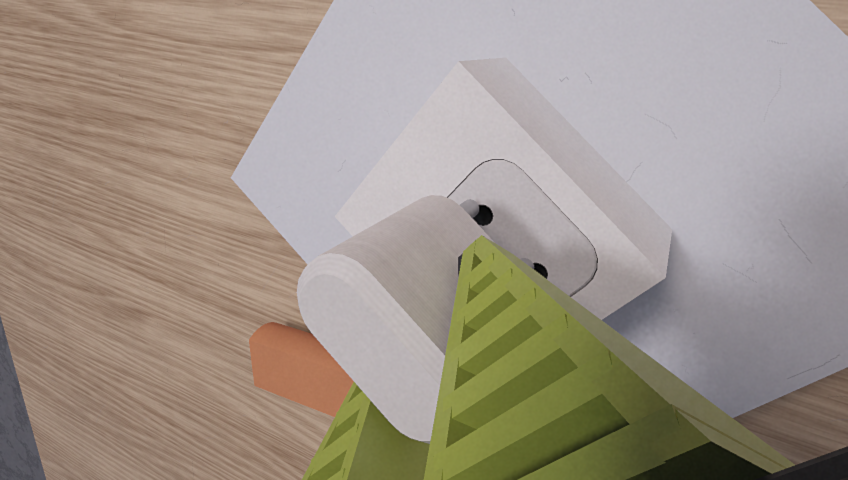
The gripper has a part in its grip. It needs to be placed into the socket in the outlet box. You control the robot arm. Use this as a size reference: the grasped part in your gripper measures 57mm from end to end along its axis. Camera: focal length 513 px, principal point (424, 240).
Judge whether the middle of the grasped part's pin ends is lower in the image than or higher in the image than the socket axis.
Higher
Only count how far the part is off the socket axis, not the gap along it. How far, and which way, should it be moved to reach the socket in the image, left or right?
2.4 mm right
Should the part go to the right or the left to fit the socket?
It should go to the right.
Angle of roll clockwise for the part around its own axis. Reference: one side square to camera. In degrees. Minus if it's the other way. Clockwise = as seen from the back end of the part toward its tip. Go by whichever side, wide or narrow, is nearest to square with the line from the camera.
+2
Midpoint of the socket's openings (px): (509, 243)
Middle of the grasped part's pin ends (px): (498, 236)
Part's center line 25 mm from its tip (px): (457, 276)
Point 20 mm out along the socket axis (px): (480, 275)
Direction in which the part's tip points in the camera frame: [0.44, -0.32, 0.84]
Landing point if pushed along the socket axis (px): (500, 234)
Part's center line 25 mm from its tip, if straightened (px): (457, 276)
